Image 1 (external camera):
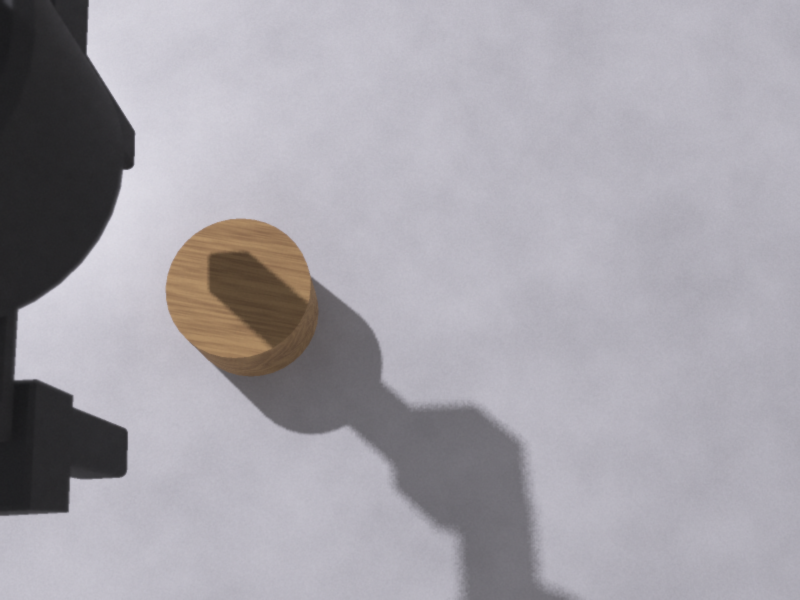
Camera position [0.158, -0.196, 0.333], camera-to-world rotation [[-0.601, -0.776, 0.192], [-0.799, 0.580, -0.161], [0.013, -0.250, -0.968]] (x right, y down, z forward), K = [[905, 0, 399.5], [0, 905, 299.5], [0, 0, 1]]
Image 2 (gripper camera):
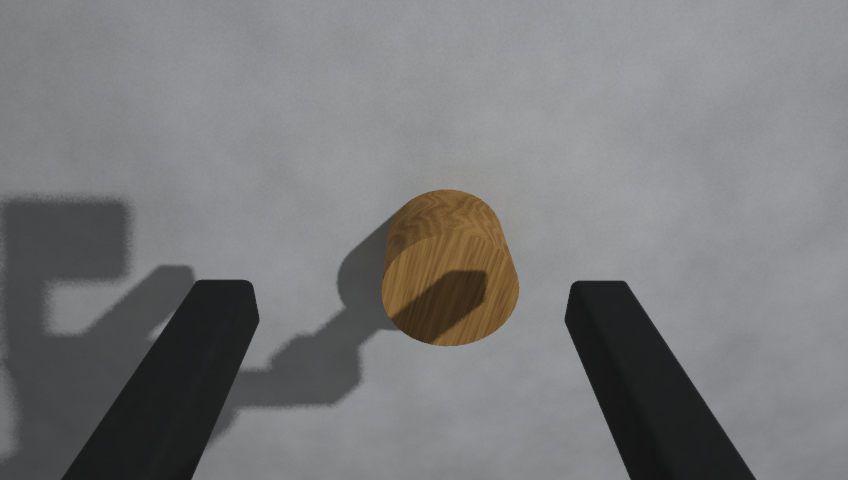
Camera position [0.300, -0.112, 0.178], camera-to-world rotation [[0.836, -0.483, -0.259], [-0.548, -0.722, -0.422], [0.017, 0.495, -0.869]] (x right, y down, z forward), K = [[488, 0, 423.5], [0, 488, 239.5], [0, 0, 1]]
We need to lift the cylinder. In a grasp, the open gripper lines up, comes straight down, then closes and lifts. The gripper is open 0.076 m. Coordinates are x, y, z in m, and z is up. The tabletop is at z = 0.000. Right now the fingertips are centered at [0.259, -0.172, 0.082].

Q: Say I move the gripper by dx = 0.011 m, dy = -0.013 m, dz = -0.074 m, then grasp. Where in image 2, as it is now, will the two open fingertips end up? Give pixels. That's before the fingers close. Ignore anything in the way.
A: [357, 194] and [556, 195]

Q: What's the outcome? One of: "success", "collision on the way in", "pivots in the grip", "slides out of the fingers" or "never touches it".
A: slides out of the fingers
